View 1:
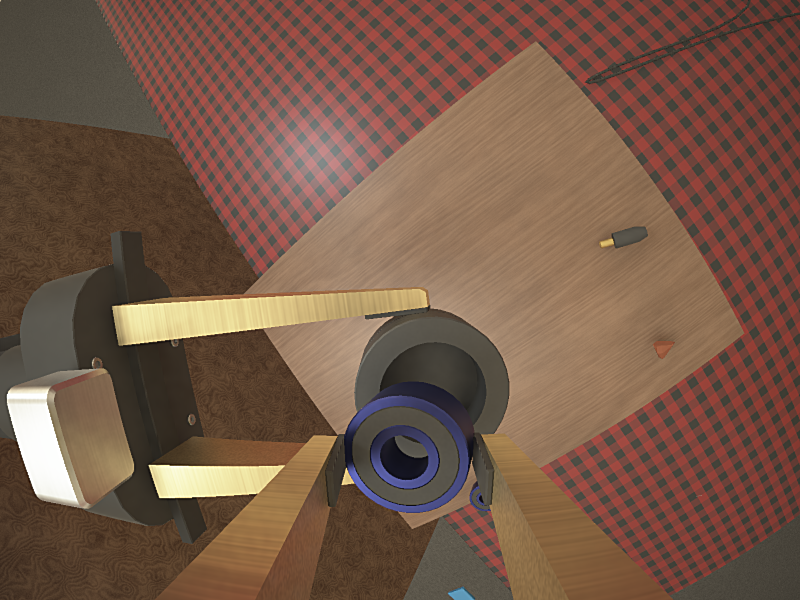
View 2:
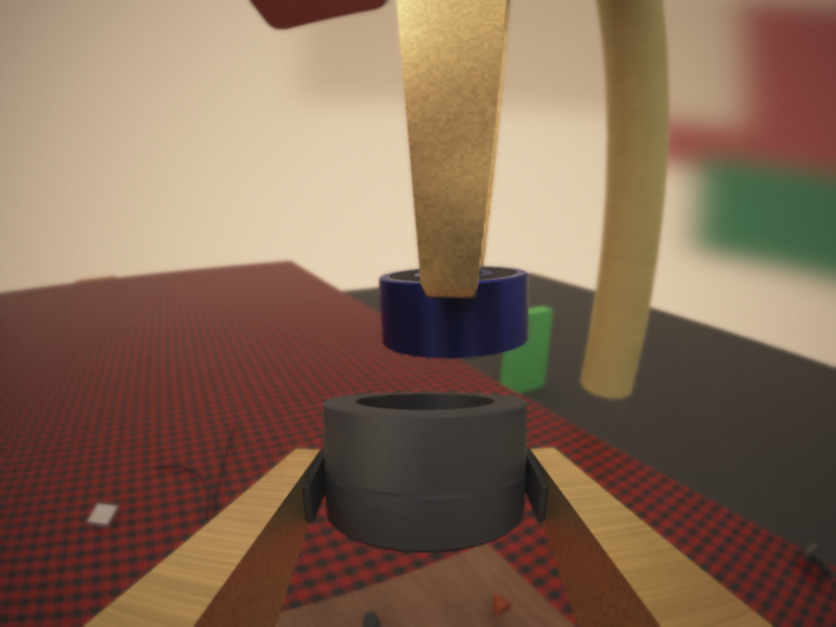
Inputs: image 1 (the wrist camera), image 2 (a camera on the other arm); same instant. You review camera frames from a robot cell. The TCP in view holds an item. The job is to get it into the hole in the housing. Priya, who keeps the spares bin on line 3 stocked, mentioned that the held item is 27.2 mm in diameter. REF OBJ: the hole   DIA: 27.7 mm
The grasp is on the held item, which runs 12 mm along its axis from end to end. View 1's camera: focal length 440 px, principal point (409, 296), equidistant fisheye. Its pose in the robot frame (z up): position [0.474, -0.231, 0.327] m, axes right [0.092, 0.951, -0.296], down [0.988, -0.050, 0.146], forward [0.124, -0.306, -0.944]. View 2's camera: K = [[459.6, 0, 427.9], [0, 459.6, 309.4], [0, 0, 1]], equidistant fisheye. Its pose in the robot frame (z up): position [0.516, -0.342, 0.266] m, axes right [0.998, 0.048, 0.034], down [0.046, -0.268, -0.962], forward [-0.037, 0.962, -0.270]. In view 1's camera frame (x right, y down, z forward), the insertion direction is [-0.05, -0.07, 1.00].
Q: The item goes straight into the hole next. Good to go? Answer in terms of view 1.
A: No. Tilt the item's tail end 15° right and 4° to the far side, pivoting on its leading end. Shift the item 6.5 mm right and 5.1 mm to the near side. Then slide it straight in.
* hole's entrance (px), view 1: (433, 395)
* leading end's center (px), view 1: (416, 437)
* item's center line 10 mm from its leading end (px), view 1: (406, 454)
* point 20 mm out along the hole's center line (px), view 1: (442, 421)
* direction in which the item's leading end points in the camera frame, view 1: [0.22, -0.06, 0.97]
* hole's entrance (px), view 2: (425, 400)
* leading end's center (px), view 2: (455, 337)
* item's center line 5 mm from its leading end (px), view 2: (454, 310)
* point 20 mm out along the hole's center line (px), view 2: (424, 301)
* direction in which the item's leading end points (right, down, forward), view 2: [0.04, 0.98, 0.19]
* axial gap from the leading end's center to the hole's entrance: 12.6 mm
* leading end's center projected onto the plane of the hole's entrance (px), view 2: (455, 404)
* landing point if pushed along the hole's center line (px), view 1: (413, 419)
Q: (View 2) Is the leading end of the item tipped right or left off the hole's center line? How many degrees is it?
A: 2° right
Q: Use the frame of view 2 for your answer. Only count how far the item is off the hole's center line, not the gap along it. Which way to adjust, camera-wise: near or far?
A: Far.
